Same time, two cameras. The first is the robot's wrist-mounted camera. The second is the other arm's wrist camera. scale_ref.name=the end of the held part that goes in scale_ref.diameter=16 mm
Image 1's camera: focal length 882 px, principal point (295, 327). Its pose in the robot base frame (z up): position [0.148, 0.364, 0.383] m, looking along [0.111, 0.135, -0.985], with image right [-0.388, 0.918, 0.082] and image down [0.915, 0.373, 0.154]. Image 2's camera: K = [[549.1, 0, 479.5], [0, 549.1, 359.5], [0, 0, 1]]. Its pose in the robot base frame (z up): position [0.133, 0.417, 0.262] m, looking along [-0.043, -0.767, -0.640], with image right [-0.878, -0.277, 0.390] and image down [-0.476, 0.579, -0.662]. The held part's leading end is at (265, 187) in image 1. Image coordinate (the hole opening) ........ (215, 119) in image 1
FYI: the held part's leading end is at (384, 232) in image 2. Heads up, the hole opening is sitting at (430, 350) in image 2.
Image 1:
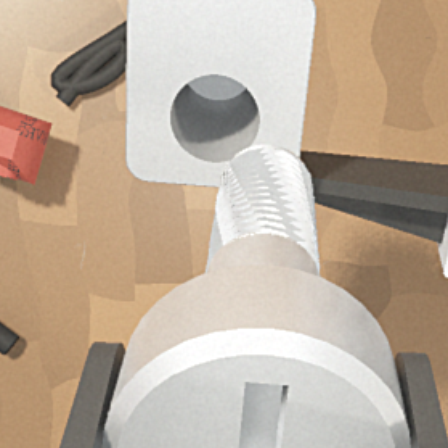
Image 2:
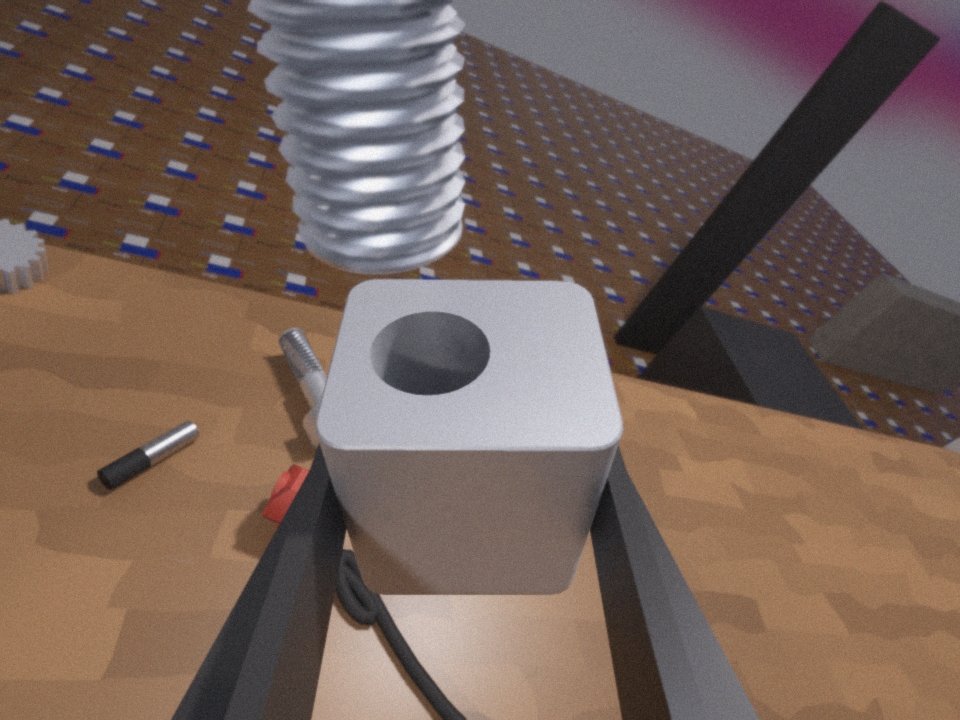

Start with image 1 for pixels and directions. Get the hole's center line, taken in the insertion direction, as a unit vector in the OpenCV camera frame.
[-0.06, -0.51, 0.86]

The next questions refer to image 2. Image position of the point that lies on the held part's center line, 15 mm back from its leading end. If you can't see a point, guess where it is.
(365, 65)

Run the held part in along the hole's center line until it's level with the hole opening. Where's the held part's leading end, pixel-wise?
(404, 399)

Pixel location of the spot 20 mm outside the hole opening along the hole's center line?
(422, 227)

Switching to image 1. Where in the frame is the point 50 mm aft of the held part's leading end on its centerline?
(261, 341)

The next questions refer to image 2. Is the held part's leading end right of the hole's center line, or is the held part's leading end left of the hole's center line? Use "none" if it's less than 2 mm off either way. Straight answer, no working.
left

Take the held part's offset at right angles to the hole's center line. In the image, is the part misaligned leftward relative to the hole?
Yes

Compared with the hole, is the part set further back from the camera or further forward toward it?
Further forward

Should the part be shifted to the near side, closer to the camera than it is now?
No

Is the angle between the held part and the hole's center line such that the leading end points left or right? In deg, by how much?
0 deg

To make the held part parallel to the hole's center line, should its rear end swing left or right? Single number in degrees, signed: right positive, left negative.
0

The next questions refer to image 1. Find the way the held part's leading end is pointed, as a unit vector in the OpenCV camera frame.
[-0.02, -0.51, 0.86]

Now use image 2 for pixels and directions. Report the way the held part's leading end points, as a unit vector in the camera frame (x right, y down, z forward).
[-0.02, 0.74, 0.68]

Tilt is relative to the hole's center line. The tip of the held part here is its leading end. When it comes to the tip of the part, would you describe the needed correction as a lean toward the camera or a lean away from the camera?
Away

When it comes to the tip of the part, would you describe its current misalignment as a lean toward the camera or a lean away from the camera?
Toward

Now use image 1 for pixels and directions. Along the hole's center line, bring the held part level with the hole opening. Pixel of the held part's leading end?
(261, 138)

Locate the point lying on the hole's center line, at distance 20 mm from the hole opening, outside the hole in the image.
(213, 155)
